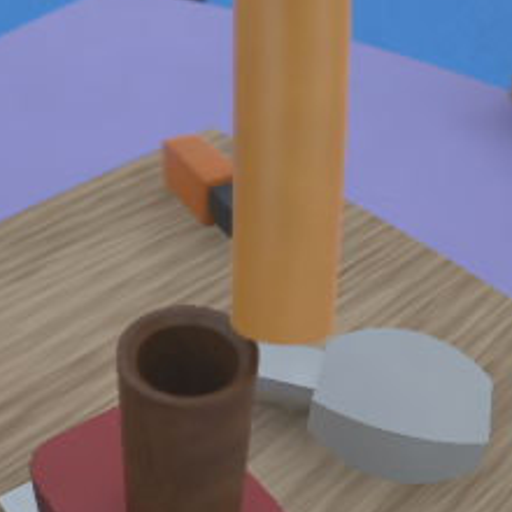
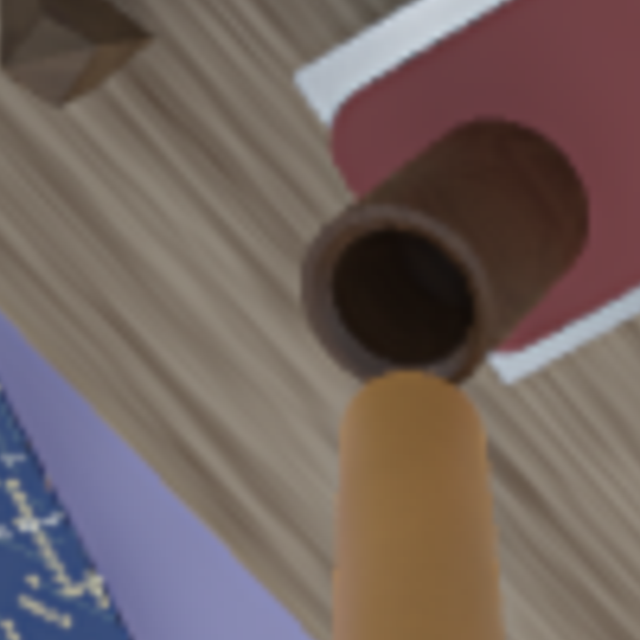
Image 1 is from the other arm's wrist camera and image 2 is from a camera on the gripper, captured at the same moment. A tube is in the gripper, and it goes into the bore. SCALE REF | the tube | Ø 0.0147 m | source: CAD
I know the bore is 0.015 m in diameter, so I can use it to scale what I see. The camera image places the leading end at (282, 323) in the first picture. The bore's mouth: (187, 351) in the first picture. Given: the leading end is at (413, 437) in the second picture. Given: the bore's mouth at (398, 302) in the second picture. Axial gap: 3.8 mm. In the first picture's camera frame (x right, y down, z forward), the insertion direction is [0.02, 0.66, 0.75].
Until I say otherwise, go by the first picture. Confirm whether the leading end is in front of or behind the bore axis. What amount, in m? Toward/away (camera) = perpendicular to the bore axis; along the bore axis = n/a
0.0035 m behind

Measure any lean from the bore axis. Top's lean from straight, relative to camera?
17° away from the camera.

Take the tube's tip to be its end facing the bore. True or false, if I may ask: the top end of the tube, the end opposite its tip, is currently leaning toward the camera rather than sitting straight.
False

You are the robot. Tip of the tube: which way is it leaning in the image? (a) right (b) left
a
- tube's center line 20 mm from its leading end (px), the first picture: (288, 185)
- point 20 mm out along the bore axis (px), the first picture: (190, 237)
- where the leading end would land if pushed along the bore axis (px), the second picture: (424, 426)
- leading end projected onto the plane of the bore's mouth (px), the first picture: (279, 342)
